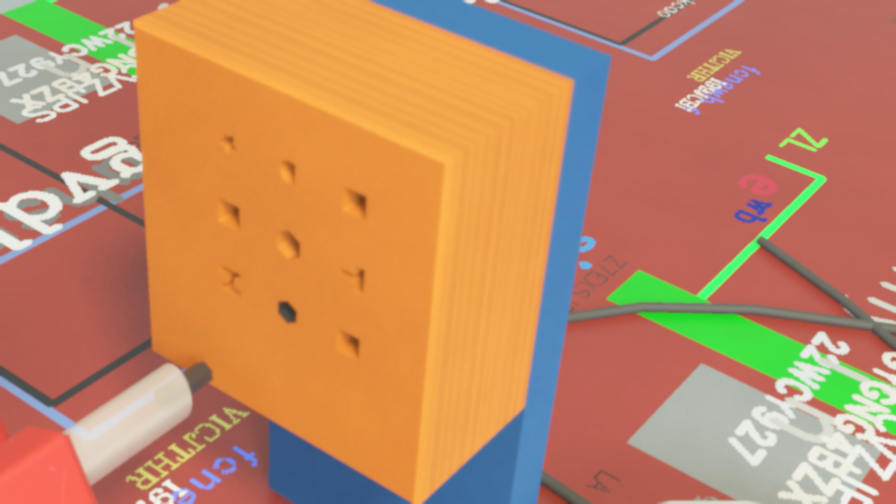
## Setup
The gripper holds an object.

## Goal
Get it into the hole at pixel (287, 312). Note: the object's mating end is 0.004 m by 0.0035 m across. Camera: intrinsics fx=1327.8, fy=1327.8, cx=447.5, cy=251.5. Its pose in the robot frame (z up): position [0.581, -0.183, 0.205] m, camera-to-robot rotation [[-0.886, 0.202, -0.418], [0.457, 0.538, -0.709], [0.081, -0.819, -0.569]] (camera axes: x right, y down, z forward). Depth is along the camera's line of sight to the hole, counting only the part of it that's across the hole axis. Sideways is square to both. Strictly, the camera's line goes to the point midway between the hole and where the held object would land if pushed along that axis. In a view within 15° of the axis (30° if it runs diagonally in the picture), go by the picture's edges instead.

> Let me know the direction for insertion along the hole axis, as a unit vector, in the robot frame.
[-0.89, -0.46, 0.00]

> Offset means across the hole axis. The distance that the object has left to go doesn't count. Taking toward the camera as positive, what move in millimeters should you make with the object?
22.9 mm

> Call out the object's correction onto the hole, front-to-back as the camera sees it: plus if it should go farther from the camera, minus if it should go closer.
-22.9 mm

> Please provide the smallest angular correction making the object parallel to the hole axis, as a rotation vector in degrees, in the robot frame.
[0, 0, 0]

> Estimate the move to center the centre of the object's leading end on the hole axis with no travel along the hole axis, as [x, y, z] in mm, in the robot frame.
[-6.6, 13.0, 17.7]

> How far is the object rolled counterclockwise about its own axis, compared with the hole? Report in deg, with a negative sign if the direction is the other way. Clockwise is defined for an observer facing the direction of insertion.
4

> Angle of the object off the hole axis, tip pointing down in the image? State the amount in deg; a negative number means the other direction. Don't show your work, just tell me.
0

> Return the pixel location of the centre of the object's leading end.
(205, 370)

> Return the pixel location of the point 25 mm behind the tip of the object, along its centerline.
(86, 452)

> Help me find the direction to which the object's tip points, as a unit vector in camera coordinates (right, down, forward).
[0.58, -0.42, 0.69]

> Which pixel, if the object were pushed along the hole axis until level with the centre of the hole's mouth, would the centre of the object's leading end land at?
(219, 361)
